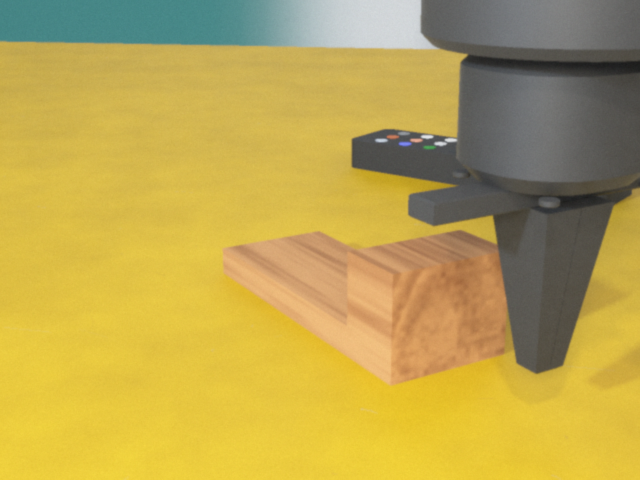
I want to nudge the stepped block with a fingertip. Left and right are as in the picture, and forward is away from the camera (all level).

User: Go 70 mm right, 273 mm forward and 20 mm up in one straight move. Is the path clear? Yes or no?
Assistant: Yes
